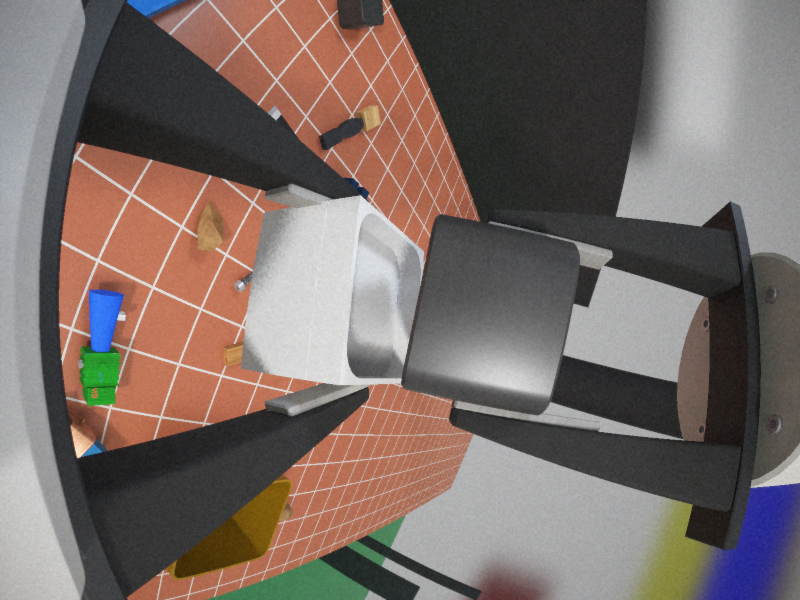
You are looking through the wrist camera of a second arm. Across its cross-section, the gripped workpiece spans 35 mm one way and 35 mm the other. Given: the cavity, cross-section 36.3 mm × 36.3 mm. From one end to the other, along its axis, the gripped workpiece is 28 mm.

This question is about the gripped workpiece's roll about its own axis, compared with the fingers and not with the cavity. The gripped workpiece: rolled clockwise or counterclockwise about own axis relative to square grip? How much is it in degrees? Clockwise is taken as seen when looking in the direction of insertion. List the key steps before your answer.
Across its leading end, its midline runs from (408, 373) to (437, 229)
Square in the fingers, that would run from (406, 374) to (437, 236)
So it's rolled about 18° counterclockwise
Final answer: counterclockwise, 18°
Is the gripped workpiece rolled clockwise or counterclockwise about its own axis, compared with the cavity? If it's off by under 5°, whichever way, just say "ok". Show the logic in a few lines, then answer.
Across its leading end, its midline runs from (408, 373) to (437, 229)
Matched to the cavity, that would run from (407, 374) to (437, 232)
So it's rolled about 9° counterclockwise
Final answer: counterclockwise
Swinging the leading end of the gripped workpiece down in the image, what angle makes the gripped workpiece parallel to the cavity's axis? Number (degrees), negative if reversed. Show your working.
Leading end at (423, 301)
20 mm back along its center line: (509, 319)
If it were straight, that would be at (512, 301)
The difference has a component of 18.0 px down in the image
At about 4.62 px/mm, that's 18.0 / 4.62 = 3.9 mm
Its tail end leans asin(3.9 / 20) = 11° that way, so its leading end points up in the image
Final answer: 11
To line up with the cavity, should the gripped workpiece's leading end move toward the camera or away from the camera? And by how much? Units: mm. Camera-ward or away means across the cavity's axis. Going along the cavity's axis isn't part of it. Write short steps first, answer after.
Leading end at (423, 301), cavity at (391, 303)
Gap along the axis ≈ 9.3 mm
Pushed straight in, it lands at (386, 301)
Its miss has a component of 5.3 px toward the camera
Scale that way ≈ 1.83 px/mm
Offset = 5.3 / 1.83 = 2.9 mm
Final answer: away, 2.9 mm
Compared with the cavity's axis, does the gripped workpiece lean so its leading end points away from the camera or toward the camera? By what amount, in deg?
toward, 17°
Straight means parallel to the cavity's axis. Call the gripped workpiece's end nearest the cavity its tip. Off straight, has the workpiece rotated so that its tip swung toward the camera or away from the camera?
Toward the camera
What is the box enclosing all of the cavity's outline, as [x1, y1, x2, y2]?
[343, 203, 422, 378]
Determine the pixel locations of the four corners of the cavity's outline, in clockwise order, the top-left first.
(362, 203), (422, 254), (413, 378), (343, 378)
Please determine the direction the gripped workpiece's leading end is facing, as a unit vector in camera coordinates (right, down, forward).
[-0.97, -0.20, 0.13]
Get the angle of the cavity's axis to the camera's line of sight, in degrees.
65°
